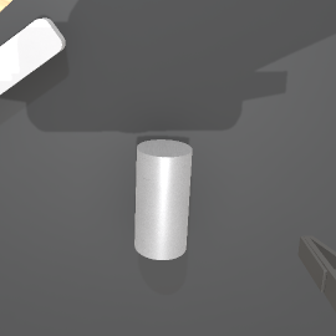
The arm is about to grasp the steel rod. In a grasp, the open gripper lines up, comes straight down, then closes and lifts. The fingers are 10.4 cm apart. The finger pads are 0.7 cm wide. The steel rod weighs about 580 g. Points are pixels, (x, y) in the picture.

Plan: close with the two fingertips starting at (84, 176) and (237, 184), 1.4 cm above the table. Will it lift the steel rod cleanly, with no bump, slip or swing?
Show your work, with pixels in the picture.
Way in: clear.
The fingers overlap it by 2.2 cm from their tips.
Width at the pads: 3.6 cm
Once gripped, the pads press on it head-on.
Weight: about 580 g
Center of mass: (162, 198), 1.2 cm horizontally from the middle of where it's gripped
The pads can hold that.
Answer: Yes
